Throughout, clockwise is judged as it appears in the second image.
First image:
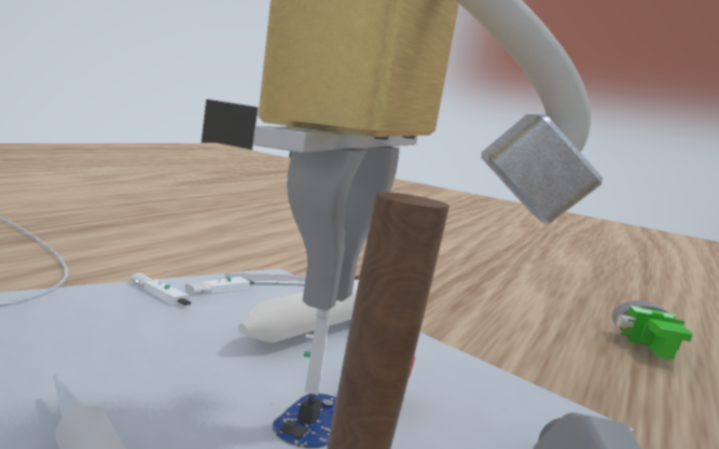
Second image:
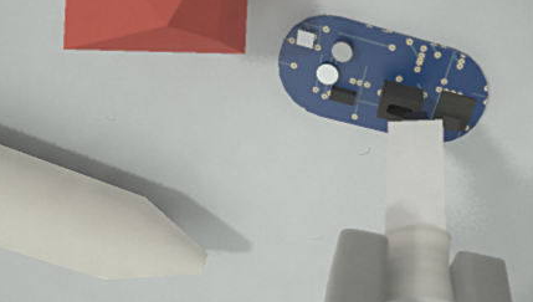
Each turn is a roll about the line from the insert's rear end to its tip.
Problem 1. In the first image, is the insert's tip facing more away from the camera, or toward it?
Away
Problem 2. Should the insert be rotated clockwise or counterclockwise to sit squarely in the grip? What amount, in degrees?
Clockwise, 18°
